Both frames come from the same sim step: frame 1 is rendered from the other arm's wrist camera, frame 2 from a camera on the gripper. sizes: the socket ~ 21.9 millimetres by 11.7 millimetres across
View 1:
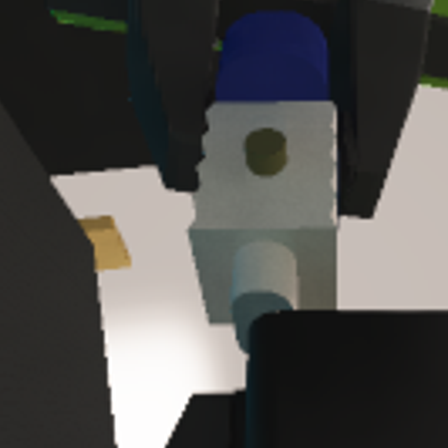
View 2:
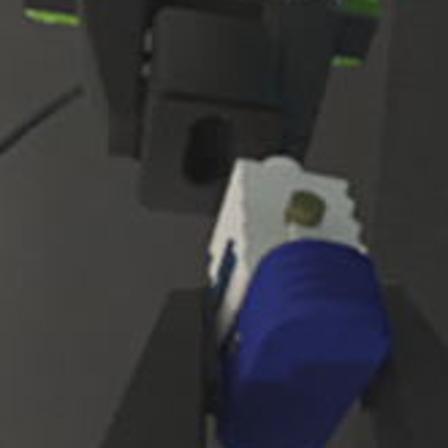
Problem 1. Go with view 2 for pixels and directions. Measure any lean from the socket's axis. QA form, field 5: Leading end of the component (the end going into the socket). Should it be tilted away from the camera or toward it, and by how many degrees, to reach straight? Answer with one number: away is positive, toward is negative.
-6°

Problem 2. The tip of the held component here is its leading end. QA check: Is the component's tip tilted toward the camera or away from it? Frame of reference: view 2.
The tip is tilted 6° away from the camera.

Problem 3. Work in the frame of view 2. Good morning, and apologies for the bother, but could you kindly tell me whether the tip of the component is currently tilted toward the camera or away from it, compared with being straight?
Away

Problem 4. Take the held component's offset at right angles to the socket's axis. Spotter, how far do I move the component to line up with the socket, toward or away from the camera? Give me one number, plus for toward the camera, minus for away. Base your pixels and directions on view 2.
+5.2 mm

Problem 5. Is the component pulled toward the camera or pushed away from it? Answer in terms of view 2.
pushed

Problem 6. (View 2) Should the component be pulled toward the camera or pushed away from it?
pulled

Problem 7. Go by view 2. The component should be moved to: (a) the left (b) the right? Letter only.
a

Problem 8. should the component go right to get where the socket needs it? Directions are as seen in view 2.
no

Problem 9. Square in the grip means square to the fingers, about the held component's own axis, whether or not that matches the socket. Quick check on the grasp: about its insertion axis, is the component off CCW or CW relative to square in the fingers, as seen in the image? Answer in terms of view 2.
CW

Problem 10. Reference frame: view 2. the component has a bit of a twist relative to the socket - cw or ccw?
cw
